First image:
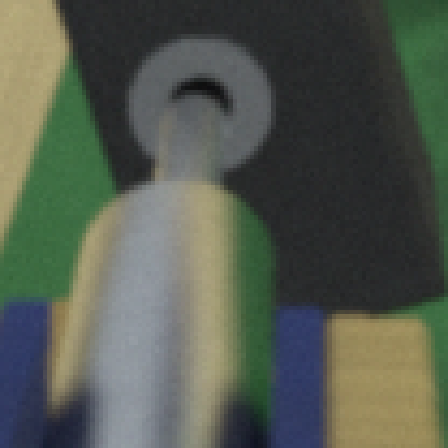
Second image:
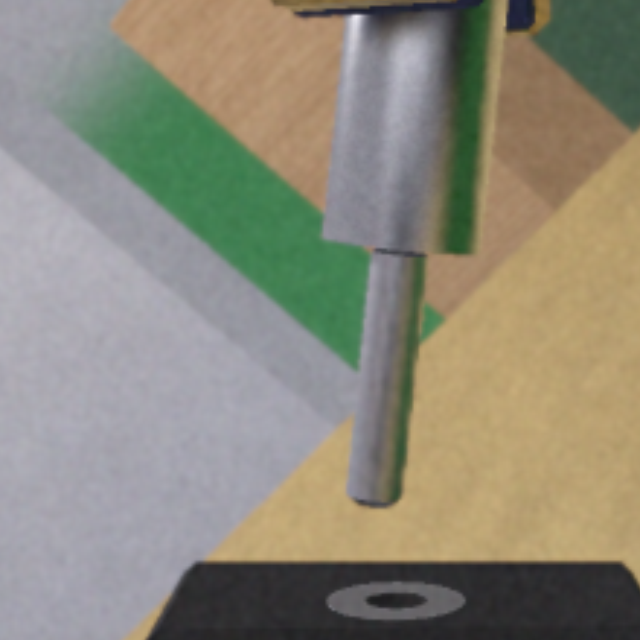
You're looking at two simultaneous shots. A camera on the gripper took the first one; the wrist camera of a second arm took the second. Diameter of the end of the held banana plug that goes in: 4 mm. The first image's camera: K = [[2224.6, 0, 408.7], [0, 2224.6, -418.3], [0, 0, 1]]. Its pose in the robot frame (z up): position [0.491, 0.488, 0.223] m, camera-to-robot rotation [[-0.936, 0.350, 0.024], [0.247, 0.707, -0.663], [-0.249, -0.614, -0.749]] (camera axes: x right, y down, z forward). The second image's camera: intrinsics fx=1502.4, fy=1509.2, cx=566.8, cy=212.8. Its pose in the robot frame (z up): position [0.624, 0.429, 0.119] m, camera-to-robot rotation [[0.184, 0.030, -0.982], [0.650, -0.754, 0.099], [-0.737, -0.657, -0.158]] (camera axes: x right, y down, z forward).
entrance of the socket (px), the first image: (200, 106)
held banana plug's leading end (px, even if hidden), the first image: (194, 119)
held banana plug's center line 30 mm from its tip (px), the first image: (163, 395)
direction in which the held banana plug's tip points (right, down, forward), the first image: [-0.04, -0.23, 0.97]
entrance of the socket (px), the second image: (396, 600)
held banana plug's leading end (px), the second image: (373, 503)
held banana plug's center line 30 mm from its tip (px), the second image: (420, 71)
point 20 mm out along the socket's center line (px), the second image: (402, 311)
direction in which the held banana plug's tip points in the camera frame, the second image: [-0.11, 0.99, 0.03]
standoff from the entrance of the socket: 7 mm
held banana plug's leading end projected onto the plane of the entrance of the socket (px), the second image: (371, 599)
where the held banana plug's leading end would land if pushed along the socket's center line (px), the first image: (200, 80)

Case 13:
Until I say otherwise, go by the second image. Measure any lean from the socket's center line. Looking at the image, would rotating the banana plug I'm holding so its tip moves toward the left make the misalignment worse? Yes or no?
Yes

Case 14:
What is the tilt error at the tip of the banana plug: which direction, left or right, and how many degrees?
Left, 5°

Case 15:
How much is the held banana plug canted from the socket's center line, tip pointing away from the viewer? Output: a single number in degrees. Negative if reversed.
1

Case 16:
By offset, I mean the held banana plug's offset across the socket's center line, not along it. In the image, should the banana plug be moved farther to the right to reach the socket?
Yes

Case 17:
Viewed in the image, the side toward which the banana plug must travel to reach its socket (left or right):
Right

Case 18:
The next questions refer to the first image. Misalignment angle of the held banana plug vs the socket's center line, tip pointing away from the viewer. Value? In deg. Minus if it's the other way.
-5

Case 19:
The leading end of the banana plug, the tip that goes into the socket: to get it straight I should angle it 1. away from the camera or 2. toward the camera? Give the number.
1
